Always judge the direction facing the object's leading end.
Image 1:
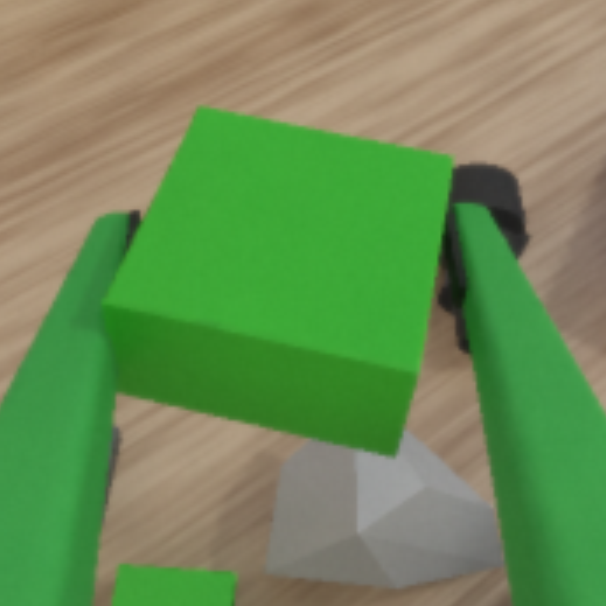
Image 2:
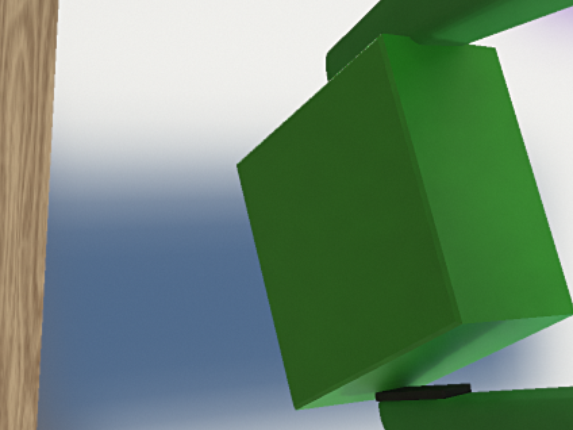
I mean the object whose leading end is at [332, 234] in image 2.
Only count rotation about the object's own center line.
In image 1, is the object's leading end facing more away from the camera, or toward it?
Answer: Away

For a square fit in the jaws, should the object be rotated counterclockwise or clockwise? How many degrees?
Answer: Clockwise, 14.4 degrees

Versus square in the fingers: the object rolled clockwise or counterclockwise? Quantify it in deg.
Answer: Counterclockwise, 14.4 degrees
